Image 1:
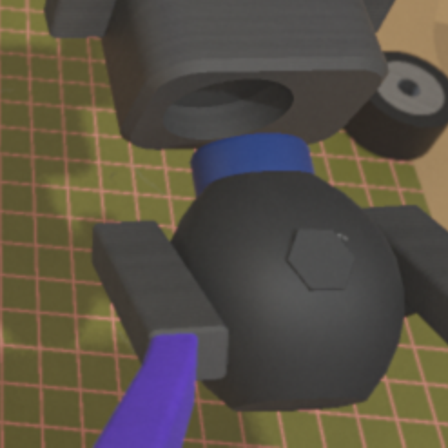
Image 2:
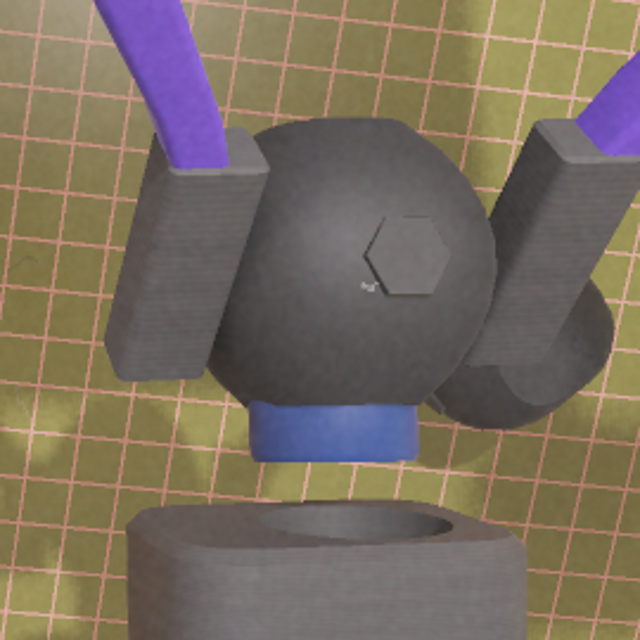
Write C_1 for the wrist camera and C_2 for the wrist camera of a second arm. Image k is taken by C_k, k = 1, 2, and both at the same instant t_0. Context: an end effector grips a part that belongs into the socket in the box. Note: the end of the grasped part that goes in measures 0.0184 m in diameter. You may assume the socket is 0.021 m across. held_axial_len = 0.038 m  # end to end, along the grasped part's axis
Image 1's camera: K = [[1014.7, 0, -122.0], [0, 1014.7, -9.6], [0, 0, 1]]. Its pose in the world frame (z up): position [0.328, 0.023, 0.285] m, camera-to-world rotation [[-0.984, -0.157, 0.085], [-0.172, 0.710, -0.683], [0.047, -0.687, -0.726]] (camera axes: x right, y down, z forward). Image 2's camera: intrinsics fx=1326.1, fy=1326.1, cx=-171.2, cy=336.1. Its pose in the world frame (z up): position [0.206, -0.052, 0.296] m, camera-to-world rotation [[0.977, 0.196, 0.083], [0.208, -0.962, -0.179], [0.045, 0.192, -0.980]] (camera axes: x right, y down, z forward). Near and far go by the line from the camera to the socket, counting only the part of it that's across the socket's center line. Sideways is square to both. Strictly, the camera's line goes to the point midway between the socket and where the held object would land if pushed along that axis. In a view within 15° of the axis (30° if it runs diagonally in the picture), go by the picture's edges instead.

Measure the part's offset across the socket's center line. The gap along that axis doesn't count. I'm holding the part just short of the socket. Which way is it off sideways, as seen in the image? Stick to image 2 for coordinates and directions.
Left.

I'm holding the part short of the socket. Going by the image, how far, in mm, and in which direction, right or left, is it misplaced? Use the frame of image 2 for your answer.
2.2 mm, left

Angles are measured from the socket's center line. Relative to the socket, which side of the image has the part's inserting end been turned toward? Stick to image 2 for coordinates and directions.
Right

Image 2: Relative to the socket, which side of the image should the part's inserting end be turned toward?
Left

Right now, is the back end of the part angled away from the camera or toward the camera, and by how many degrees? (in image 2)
Away from the camera, 7 degrees

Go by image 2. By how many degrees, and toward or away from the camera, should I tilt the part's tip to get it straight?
7 degrees, away from the camera.
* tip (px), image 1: [247, 151]
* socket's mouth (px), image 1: [227, 110]
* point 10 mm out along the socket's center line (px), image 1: [242, 166]
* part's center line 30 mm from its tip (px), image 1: [285, 345]
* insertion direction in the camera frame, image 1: [-0.05, -0.82, 0.57]
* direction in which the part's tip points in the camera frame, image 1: [-0.02, -0.89, 0.46]
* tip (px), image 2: [333, 461]
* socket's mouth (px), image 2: [353, 521]
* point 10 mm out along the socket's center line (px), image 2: [352, 435]
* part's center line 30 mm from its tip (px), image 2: [322, 206]
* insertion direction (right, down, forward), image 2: [0.03, 1.00, 0.05]
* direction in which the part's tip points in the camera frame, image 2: [0.01, 1.00, -0.08]
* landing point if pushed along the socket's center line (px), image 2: [333, 520]
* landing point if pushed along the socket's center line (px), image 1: [236, 113]

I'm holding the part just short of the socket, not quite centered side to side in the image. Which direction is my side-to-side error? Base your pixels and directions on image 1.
Rightward.
